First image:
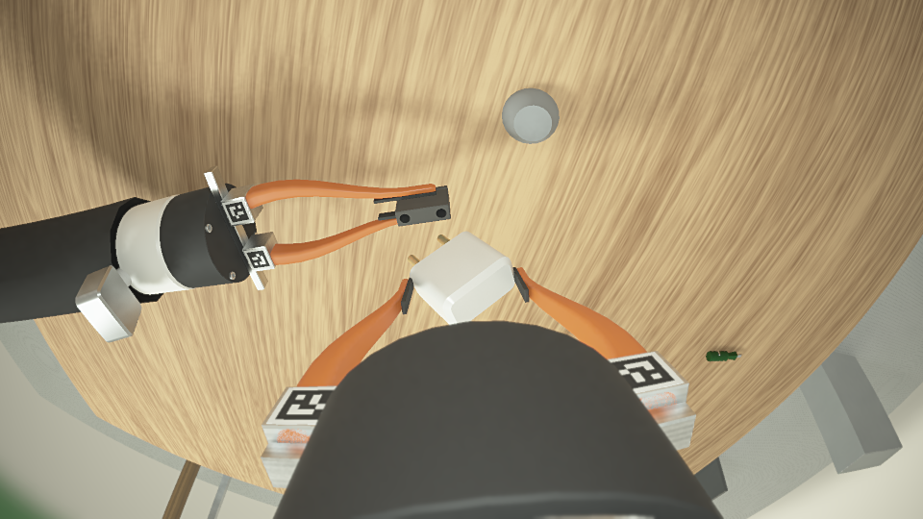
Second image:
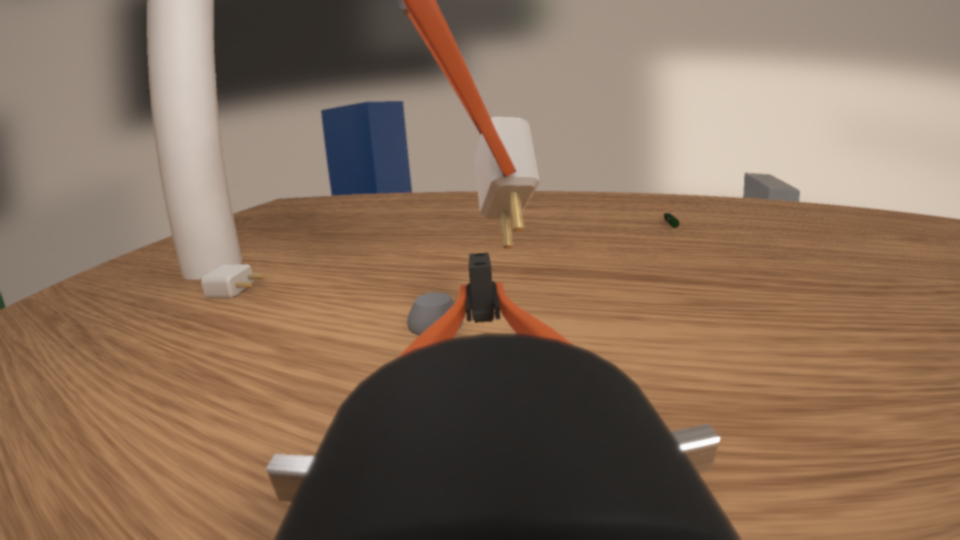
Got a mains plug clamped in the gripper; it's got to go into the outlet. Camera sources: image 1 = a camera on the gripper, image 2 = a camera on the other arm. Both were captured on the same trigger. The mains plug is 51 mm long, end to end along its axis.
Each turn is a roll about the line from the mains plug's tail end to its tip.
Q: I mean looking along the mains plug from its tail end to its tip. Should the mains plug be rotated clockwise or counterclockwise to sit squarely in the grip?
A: clockwise

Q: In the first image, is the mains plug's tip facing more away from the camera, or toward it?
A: away
